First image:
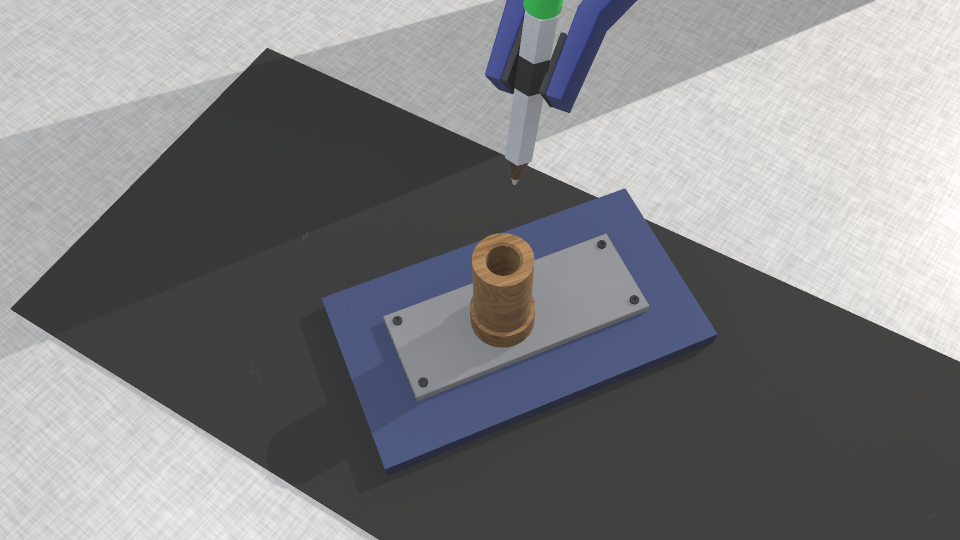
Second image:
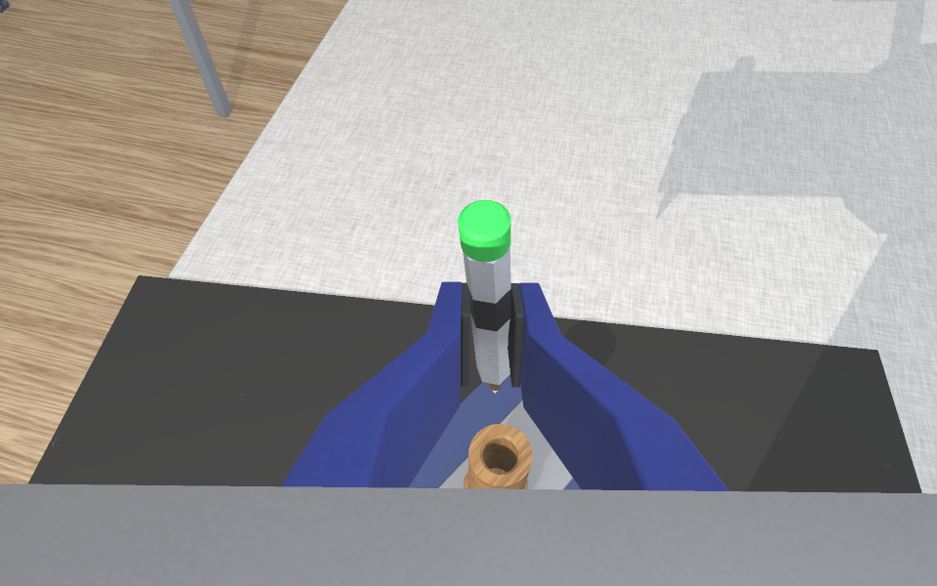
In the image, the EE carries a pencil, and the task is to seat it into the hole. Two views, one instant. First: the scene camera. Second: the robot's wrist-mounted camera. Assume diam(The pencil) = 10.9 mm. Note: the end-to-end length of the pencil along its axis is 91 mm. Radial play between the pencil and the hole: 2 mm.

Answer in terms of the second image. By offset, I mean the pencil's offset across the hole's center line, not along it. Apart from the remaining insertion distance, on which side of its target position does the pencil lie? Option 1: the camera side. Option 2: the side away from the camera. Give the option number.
2
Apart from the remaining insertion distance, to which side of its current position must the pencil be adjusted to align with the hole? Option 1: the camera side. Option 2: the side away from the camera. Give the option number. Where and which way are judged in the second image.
1
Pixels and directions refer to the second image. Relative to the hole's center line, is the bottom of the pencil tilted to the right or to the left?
Right
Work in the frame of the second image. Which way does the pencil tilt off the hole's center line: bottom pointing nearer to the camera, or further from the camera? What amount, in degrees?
3° further
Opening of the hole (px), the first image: (503, 259)
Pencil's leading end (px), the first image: (514, 183)
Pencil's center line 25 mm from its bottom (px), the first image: (521, 139)
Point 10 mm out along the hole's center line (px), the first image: (503, 246)
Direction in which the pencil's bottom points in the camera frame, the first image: [-0.06, 0.52, 0.85]
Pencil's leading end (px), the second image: (495, 391)
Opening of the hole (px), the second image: (500, 454)
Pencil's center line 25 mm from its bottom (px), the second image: (493, 359)
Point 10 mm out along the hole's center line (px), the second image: (501, 445)
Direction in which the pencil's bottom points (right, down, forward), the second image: [0.05, 0.52, 0.85]
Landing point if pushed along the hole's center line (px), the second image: (489, 450)
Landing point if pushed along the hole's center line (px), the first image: (511, 266)
